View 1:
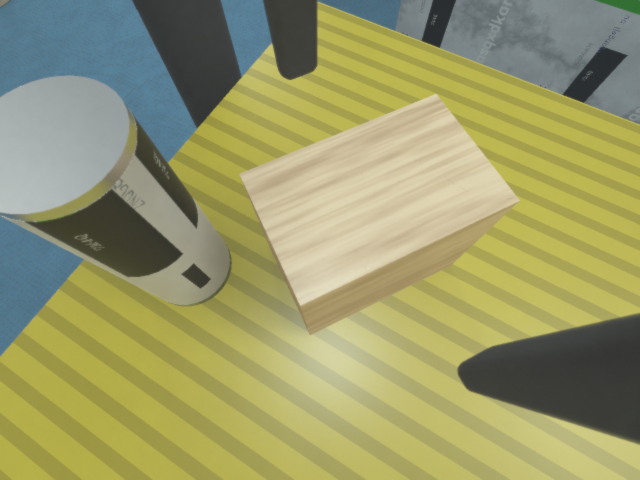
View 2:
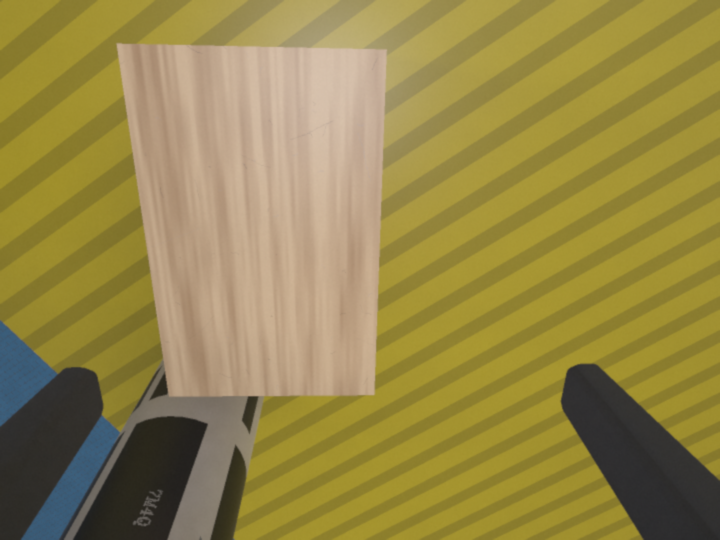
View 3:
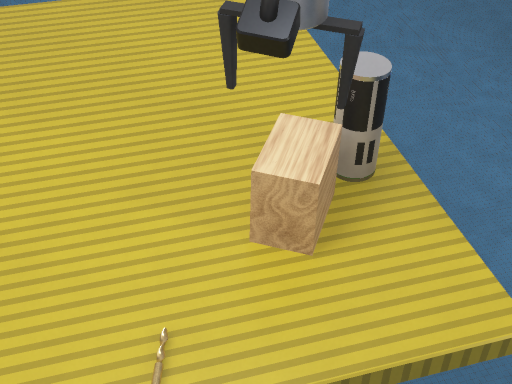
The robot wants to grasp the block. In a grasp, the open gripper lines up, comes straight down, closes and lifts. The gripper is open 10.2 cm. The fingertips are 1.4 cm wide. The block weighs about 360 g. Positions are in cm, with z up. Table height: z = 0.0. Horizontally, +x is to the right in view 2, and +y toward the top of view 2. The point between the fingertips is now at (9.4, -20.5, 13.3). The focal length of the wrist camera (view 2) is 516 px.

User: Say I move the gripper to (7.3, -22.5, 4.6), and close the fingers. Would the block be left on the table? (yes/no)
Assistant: no

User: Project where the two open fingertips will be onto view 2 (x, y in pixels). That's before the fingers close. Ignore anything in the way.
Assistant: (150, 299) and (413, 298)

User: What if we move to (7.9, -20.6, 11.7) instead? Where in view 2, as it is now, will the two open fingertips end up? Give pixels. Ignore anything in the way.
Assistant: (66, 356) and (479, 353)
